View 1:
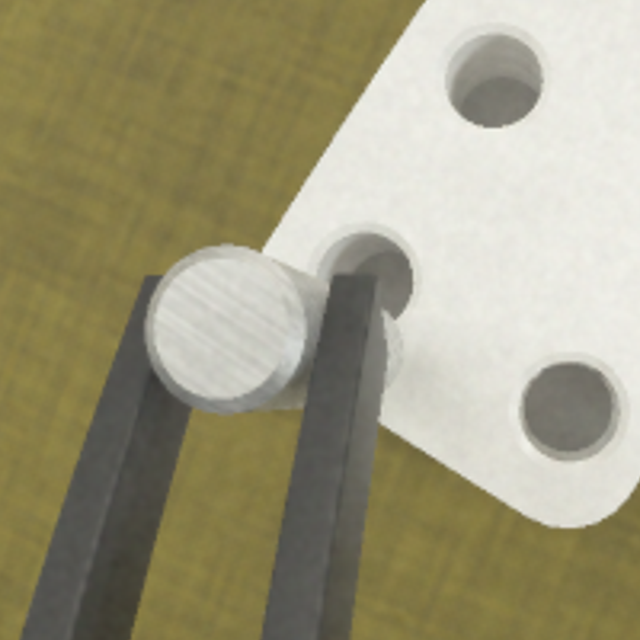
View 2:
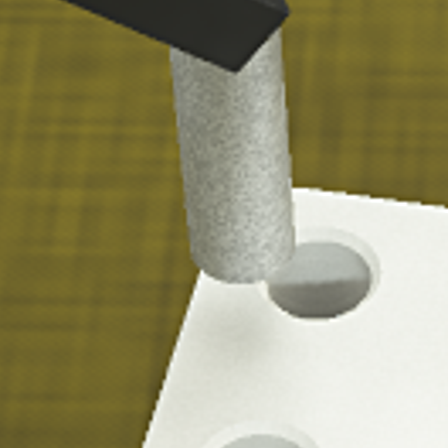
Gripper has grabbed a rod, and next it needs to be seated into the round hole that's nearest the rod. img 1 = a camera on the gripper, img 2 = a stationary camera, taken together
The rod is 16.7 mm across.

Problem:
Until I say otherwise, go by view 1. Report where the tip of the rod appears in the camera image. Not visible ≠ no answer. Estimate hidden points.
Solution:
[353, 350]
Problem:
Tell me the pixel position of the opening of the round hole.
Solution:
[362, 280]
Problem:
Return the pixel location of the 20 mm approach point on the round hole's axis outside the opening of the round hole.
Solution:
[341, 269]
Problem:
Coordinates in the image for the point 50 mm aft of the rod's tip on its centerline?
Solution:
[280, 338]
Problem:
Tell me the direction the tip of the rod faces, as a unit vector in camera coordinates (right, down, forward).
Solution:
[0.00, 0.05, 1.00]
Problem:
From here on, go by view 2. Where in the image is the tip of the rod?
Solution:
[243, 251]
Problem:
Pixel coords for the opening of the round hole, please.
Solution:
[318, 273]
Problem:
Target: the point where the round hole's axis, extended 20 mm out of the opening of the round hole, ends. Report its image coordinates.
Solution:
[312, 187]
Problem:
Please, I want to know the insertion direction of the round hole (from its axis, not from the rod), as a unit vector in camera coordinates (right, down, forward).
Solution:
[-0.03, 0.65, 0.76]
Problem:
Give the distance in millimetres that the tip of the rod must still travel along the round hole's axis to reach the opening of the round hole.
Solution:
10.6 mm
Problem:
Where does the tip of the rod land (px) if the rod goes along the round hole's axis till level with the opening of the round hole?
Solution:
[247, 296]
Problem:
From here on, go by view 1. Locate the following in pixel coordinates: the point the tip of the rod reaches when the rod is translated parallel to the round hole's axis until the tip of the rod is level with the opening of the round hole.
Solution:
[364, 352]
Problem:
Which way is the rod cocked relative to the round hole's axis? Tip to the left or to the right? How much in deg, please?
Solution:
0 degrees
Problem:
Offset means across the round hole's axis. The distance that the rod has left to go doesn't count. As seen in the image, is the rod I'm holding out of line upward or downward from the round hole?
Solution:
downward
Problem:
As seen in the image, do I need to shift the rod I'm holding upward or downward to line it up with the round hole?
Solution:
upward
